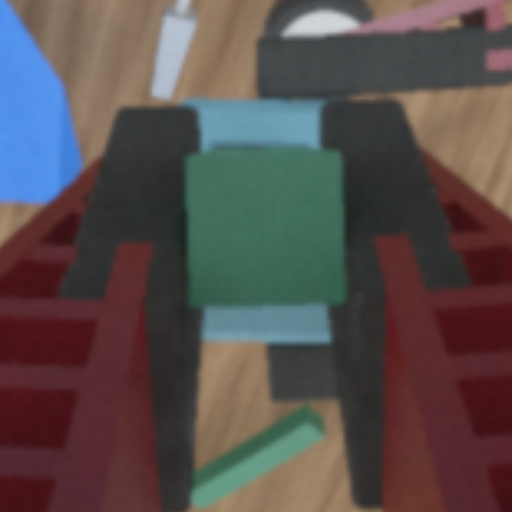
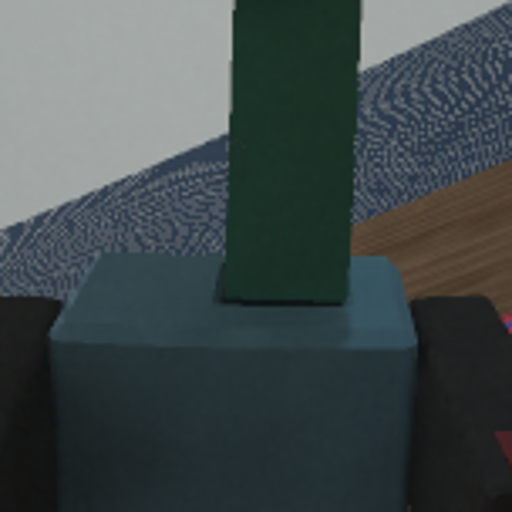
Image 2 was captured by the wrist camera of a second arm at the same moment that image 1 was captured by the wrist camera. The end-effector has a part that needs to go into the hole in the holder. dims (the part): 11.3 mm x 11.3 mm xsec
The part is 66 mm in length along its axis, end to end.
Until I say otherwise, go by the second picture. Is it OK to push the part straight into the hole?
Not yet. Turn the part 3° clockwise, as seen from its rear end. Then guide it straight in.
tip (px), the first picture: (257, 190)
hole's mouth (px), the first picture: (257, 190)
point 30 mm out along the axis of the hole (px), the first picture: (257, 213)
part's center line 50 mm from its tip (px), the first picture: (263, 217)
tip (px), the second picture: (283, 280)
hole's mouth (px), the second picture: (283, 284)
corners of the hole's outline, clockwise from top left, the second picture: (226, 265), (341, 266), (345, 304), (218, 302)
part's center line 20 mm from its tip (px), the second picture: (292, 76)
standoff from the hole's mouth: 0.4 mm
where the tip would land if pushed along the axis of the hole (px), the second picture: (283, 284)
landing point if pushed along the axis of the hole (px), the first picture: (257, 190)
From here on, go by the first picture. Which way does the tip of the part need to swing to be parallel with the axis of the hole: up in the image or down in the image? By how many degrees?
up, 2°
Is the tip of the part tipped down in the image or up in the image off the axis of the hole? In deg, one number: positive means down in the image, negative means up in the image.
2
